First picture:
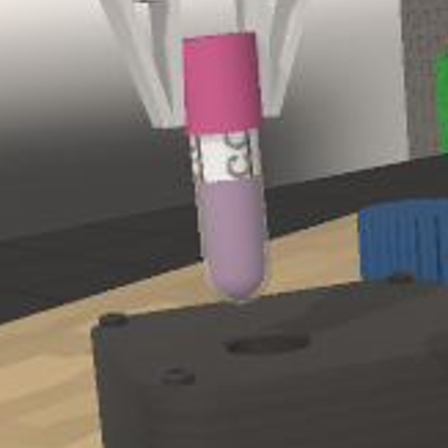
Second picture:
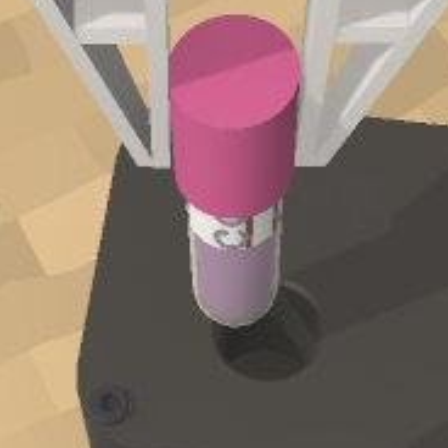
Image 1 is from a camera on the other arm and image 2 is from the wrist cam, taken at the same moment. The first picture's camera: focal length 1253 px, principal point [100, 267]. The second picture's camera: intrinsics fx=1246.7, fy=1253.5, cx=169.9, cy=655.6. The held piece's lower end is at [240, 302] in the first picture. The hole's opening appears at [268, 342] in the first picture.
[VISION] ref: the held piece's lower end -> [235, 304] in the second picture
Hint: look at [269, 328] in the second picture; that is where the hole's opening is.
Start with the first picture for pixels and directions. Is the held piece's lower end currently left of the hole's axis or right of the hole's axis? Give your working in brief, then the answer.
Tip at [240, 302], hole at [268, 342]
Gap along the axis ≈ 7.7 mm
Pushed straight in, it lands at [244, 348]
Its miss has a component of 24.1 px left
Scale that way ≈ 6.13 px/mm
Offset = 24.1 / 6.13 = 3.9 mm
Answer: left
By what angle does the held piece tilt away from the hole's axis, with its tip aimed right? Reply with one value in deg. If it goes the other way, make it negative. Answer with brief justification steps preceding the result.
Tip at [240, 302]
30 mm back along its center line: [222, 119]
If it were straight, that would be at [225, 118]
The difference has a component of 3.4 px left
At about 6.38 px/mm, that's 3.4 / 6.38 = 0.5 mm
Its top leans asin(0.5 / 30) = 1° that way, so its tip points right
Answer: 1
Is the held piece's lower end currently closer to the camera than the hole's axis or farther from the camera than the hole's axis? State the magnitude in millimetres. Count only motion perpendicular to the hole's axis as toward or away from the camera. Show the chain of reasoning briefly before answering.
The first picture: tip at [240, 302], hole at [268, 342]
The second picture: tip at [235, 304], hole at [269, 328]
Let g be the gap along the axis, d the offset away from the first picture's camera, and s the offset to the right in the first picture
s ≈ -3.9 mm
In the first picture it looks 6.8 mm out along the axis: 0.97 g + 0.25 d = 6.8
In the second picture it looks 2.8 mm out along the axis: 0.49 g + 0.81 d - 0.32 s = 2.8
Solving: g = 7.7 mm, d = -2.8 mm
Answer: closer, 2.8 mm
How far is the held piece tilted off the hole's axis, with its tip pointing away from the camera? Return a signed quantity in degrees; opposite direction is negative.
1
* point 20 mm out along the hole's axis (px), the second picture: [277, 244]
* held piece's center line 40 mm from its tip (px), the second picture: [233, 92]
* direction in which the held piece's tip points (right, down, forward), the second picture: [0.06, 0.25, 0.97]
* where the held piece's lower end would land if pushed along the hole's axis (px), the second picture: [234, 334]
